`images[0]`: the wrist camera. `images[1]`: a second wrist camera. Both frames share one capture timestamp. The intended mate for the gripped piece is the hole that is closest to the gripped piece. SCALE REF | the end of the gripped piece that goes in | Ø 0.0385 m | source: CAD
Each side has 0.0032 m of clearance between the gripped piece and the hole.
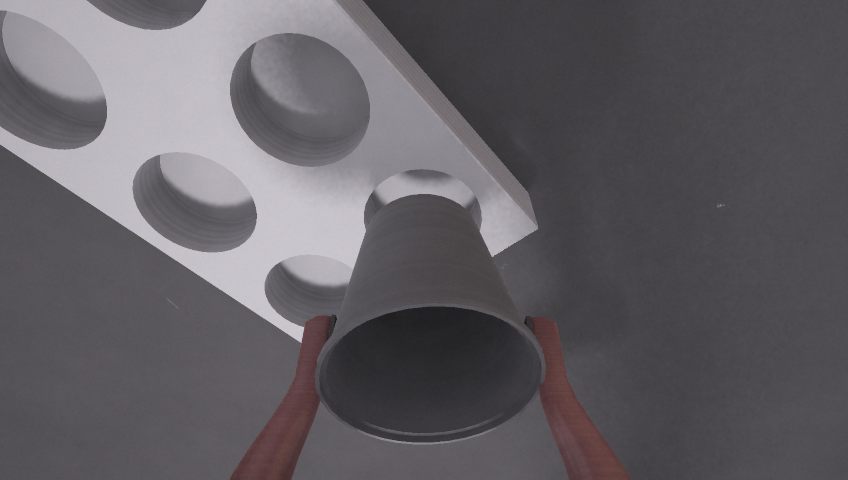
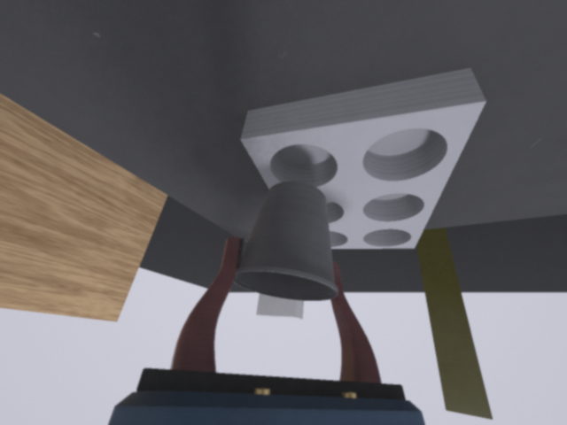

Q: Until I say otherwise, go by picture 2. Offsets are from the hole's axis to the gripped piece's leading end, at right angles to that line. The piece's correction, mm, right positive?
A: 3 mm

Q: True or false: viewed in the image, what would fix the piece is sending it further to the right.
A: True

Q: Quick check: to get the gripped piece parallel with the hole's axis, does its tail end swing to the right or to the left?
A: right

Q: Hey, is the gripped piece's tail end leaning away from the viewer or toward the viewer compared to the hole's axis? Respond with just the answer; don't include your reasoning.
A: toward

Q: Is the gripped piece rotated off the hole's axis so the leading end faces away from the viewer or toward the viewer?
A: away

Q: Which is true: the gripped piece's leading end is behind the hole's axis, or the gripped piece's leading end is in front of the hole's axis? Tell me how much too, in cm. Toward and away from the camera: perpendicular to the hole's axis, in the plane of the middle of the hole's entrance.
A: 0.6 cm behind

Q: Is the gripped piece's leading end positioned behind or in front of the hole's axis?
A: behind

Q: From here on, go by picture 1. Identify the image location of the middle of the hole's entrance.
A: (422, 221)

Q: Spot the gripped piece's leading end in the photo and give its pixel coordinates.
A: (422, 241)

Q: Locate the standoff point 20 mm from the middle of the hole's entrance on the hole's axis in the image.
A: (421, 254)

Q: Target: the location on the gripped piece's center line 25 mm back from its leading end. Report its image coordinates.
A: (425, 294)

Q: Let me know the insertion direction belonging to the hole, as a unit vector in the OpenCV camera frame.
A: [0.01, -0.61, 0.79]

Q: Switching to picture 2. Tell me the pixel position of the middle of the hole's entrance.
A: (303, 168)

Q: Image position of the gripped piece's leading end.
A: (296, 199)

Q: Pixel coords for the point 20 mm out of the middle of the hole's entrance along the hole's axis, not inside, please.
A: (301, 193)

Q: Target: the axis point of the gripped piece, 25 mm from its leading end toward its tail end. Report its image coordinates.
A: (291, 234)

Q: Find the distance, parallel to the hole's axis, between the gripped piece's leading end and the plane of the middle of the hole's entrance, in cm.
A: 2.1 cm

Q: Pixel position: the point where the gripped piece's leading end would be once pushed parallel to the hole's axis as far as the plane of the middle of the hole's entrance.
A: (298, 173)

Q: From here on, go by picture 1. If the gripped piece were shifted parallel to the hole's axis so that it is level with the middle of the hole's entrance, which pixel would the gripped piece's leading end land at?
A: (423, 207)
